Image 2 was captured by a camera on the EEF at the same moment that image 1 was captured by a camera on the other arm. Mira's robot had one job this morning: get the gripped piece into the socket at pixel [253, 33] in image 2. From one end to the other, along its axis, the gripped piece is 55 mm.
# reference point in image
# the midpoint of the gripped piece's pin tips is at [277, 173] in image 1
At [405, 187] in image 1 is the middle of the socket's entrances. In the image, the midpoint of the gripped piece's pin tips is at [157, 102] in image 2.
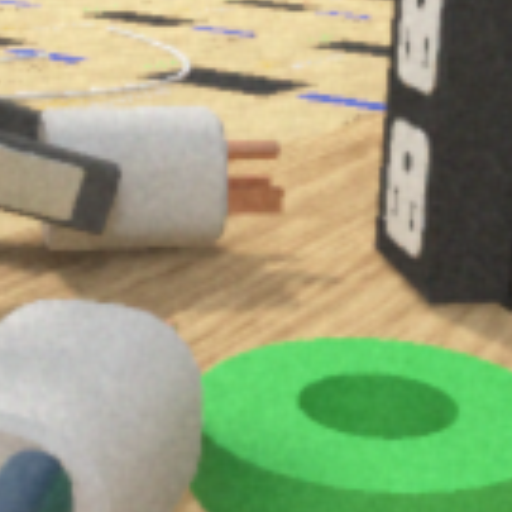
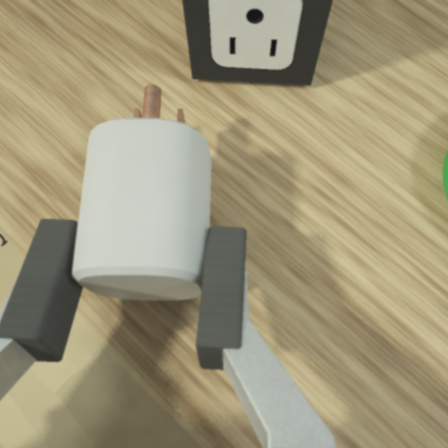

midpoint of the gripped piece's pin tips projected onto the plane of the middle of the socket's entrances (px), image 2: [165, 37]
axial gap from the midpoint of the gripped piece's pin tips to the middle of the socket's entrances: 24.0 mm
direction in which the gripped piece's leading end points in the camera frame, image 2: [0.00, -0.96, 0.28]
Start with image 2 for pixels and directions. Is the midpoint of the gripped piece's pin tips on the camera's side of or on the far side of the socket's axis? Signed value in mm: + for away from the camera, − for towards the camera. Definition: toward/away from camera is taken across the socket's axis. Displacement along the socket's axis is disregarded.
6.7
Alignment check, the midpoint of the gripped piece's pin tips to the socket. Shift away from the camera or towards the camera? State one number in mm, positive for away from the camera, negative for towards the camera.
-6.7
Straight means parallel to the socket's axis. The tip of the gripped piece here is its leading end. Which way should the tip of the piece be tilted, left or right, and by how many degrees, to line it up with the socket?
Right, 2 degrees
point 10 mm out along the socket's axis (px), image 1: [363, 187]
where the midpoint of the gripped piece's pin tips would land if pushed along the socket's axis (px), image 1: [371, 173]
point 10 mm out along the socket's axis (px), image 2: [252, 60]
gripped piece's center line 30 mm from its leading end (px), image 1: [153, 176]
